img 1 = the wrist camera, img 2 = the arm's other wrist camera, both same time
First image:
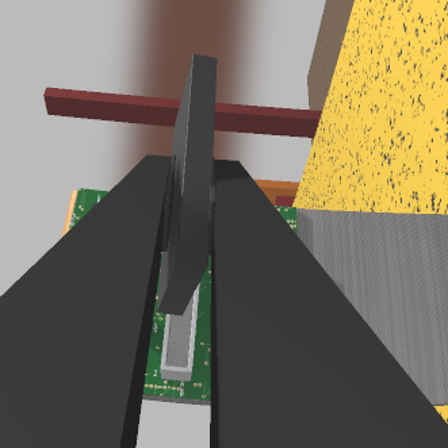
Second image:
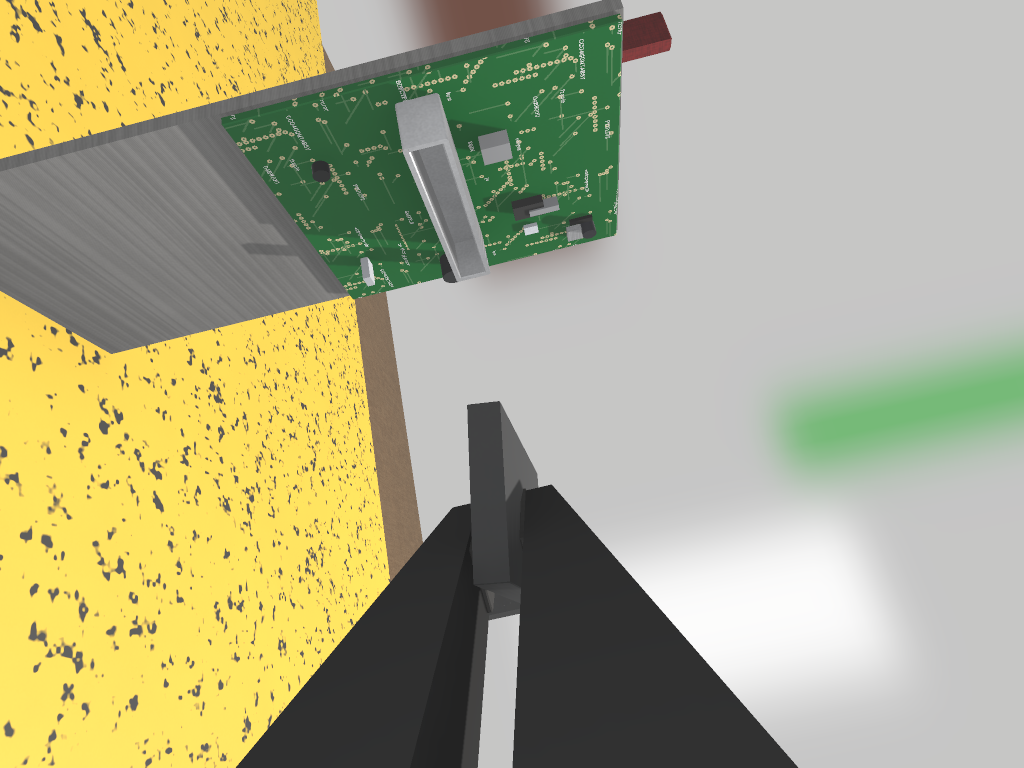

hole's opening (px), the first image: [183, 291]
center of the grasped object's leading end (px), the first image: [177, 215]
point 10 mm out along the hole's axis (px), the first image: [184, 281]
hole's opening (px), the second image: [453, 221]
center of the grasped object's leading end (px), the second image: [508, 444]
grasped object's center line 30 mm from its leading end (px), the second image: [515, 572]
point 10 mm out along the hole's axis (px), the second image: [458, 250]
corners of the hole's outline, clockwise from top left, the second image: [410, 152], [442, 144], [484, 272], [461, 278]
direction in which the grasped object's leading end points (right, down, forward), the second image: [-0.06, -0.93, 0.37]
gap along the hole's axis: 71.1 mm
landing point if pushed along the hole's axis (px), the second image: [459, 207]
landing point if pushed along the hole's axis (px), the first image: [174, 304]
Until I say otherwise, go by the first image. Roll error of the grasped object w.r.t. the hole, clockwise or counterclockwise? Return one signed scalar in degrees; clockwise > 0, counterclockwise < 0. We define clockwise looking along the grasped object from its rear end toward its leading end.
-1
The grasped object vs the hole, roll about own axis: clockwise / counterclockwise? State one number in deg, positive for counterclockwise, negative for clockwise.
+1
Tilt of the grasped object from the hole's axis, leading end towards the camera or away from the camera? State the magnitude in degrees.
away, 1°
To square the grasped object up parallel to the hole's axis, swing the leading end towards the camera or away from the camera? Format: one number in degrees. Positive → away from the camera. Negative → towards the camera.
-1
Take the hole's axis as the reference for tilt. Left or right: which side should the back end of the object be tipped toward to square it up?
Left
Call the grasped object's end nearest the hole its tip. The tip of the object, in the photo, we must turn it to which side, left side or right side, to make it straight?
right
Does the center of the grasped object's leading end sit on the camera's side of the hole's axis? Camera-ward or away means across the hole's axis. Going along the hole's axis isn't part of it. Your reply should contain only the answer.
yes
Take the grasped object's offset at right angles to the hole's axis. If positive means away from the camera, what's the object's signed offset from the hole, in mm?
-5.7 mm
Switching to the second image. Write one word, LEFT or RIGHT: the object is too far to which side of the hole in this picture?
RIGHT
